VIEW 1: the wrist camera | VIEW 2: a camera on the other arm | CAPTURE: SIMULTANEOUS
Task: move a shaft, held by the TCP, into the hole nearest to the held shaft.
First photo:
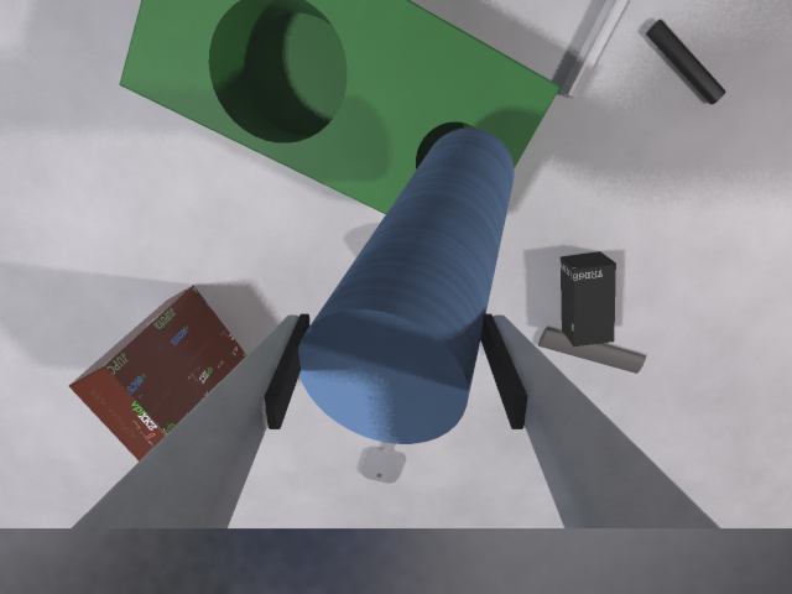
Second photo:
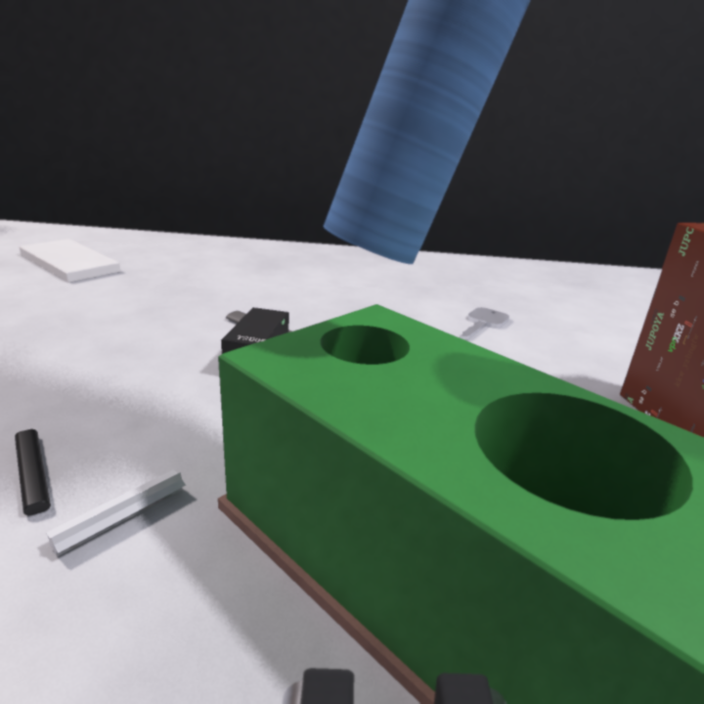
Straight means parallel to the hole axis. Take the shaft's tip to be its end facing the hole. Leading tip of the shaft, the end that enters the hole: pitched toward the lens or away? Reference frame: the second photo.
Toward the lens

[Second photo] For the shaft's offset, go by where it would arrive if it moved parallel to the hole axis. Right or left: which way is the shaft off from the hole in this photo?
It's off to the left.

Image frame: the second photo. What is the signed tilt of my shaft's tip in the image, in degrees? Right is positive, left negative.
-18.1°
